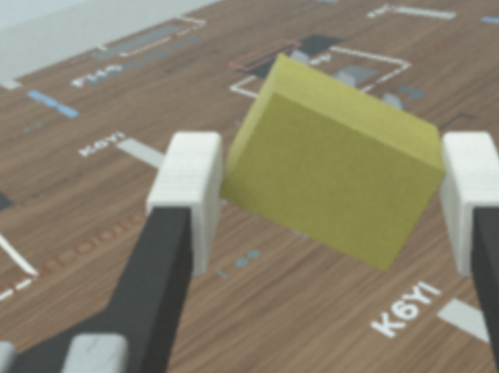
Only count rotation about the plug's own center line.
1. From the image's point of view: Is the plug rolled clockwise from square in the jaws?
yes
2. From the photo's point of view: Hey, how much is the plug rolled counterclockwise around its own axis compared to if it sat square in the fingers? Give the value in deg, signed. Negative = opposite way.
-27
